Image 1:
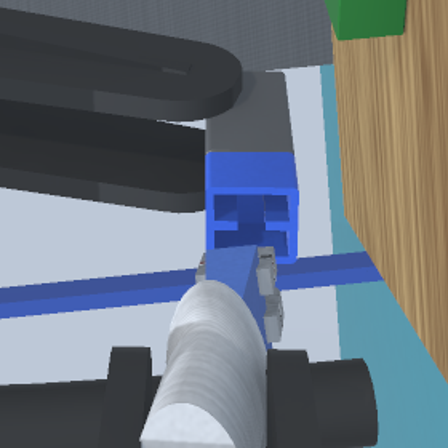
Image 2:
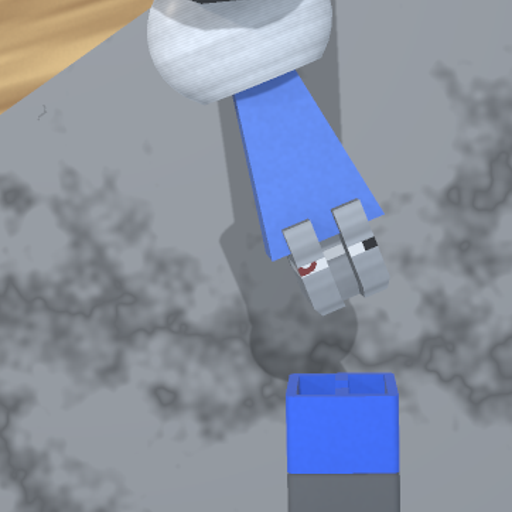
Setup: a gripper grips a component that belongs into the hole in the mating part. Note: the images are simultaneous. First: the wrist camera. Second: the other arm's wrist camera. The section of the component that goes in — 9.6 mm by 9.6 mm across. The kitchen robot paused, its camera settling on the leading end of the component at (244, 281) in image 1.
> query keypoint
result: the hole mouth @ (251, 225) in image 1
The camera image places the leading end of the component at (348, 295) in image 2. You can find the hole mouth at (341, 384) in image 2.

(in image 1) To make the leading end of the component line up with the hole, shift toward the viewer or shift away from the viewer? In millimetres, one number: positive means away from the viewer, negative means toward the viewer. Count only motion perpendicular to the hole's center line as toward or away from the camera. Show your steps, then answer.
Image 1: tip at (244, 281), hole at (251, 225)
Image 2: tip at (348, 295), hole at (341, 384)
Let g be the gap along the axis, d the offset away from image 1's camera, and s the offset to the right in image 1
s ≈ -1.4 mm
In image 1 it looks 7.3 mm out along the axis: 0.59 g + 0.81 d + 0.01 s = 7.3
In image 2 it looks 10.5 mm out along the axis: 0.98 g + 0.01 d + 0.21 s = 10.5
Solving: g = 11.0 mm, d = 1.0 mm
=> -1.0
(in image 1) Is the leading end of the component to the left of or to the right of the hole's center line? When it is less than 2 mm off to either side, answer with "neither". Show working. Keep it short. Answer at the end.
Tip at (244, 281), hole at (251, 225)
Gap along the axis ≈ 11.1 mm
Pushed straight in, it lands at (242, 231)
Its miss has a component of 9.7 px to the left
Scale that way ≈ 6.98 px/mm
Offset = 9.7 / 6.98 = 1.4 mm
=> neither
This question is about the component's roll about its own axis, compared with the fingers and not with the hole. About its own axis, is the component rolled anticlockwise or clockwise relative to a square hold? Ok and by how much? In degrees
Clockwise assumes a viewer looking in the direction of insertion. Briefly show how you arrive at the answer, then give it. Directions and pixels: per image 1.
Across its tip, its midline runs from (214, 283) to (274, 278)
Square in the fingers, that would run from (214, 279) to (274, 282)
So it's rolled about 8° anticlockwise
=> 8° anticlockwise
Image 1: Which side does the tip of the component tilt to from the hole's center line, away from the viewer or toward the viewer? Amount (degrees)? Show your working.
If it were straight, the component would be seen about 39° from end-on
It's seen about 19° from end-on
Its tail end leans 39 - 19 = 20° toward the viewer, so its tip points away from the viewer
=> 20° away
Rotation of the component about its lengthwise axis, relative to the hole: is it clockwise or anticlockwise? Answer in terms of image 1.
anticlockwise
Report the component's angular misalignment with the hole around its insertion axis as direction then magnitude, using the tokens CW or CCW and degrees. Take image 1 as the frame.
CCW 10
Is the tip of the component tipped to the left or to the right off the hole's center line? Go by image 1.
right
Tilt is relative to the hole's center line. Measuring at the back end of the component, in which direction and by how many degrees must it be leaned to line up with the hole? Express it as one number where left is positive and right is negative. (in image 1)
-5°
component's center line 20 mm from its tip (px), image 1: (231, 333)
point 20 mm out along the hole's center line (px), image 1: (256, 319)
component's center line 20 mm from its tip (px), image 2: (287, 141)
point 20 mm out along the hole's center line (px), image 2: (338, 220)
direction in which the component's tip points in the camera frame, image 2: [0.37, 0.92, 0.15]
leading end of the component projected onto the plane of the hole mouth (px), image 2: (350, 386)
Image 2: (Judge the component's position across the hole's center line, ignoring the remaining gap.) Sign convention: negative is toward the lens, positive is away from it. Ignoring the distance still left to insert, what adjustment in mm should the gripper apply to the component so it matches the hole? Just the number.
1.3
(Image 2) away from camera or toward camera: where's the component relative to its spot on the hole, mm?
toward camera, 1.3 mm
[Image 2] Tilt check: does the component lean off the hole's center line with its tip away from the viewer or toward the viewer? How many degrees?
7° away
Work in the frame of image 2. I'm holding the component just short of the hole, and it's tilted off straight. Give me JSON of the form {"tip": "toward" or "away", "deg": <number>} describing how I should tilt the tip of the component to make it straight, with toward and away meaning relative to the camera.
{"tip": "toward", "deg": 7}
